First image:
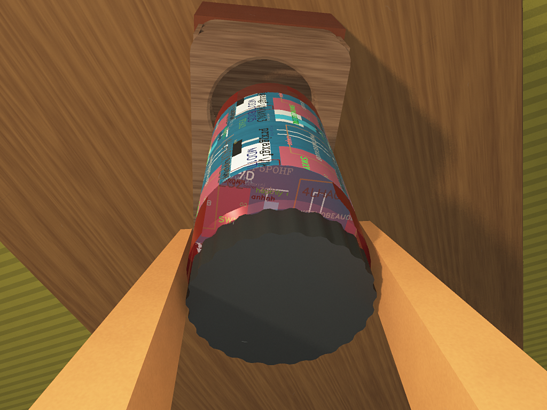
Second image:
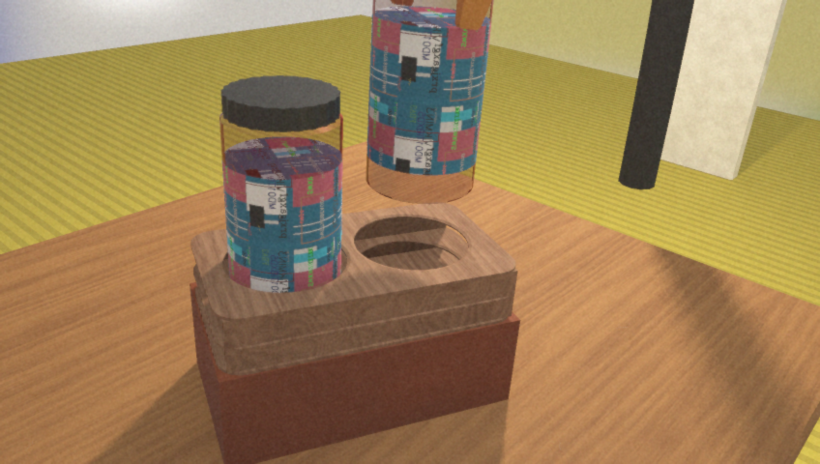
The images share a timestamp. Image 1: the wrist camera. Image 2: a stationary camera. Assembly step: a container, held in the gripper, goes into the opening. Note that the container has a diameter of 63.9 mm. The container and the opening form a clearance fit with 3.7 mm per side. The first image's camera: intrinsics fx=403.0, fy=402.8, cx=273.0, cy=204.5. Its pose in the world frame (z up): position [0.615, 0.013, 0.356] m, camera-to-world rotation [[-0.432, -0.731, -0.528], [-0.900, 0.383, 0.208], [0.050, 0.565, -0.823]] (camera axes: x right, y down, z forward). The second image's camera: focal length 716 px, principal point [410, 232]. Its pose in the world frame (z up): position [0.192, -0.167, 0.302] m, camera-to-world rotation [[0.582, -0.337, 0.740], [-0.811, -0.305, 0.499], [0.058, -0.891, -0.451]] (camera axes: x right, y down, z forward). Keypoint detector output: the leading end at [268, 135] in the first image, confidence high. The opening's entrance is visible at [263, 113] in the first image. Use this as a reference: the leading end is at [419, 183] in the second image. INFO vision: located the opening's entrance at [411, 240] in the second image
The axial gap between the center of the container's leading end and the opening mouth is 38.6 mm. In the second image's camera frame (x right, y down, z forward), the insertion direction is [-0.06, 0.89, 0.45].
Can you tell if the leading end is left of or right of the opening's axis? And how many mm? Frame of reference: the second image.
2.6 mm right
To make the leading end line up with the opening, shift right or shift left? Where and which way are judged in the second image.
left
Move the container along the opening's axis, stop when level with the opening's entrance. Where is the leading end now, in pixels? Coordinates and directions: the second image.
[415, 240]
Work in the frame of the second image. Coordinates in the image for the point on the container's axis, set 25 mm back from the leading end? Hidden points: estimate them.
[422, 143]
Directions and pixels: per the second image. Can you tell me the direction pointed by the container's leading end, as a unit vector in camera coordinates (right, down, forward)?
[-0.06, 0.89, 0.44]
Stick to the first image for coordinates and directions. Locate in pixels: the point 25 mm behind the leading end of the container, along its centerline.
[269, 154]
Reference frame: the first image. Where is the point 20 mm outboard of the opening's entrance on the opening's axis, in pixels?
[263, 125]
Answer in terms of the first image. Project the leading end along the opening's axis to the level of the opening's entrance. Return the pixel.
[265, 111]
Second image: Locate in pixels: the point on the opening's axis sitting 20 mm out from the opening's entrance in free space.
[413, 211]
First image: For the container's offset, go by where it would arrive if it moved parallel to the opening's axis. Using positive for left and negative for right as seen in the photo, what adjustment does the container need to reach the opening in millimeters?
+2.0 mm
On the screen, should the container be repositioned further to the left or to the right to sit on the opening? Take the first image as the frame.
It should be repositioned further to the left.
